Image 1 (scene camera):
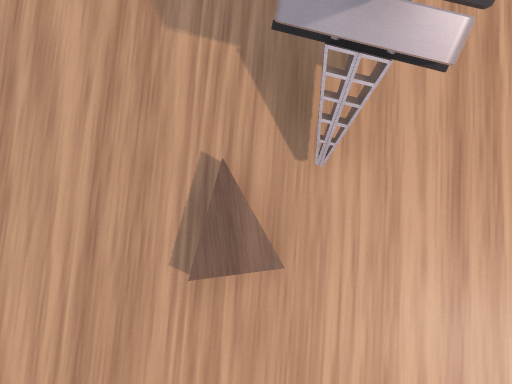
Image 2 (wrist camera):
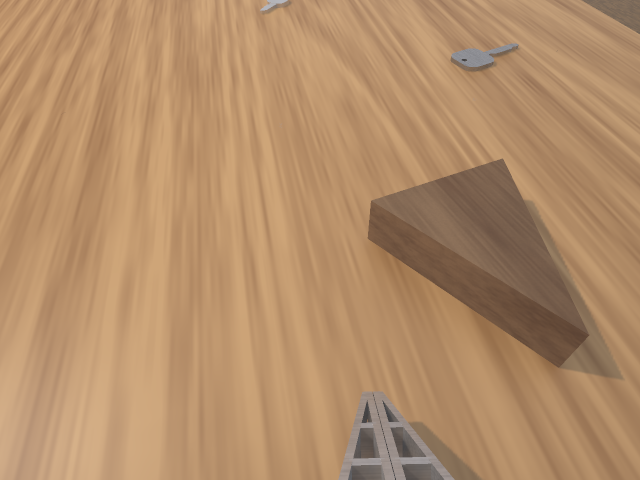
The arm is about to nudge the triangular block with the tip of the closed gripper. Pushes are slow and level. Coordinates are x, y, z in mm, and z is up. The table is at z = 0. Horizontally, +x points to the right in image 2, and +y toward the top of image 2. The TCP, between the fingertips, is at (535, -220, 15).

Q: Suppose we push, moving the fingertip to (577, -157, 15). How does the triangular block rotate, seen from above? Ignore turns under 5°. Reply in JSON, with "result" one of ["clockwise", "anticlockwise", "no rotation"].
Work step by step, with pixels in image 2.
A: The push goes from (372, 399) to (462, 244).
In image 2, it goes mostly up.
The center of mass is at (471, 239). Projected to the push's height, it's at (473, 234).
The push's line passes through the center of mass.
Pushing up, through the center of mass, slides it with almost no turn.
Answer: {"result": "no rotation"}
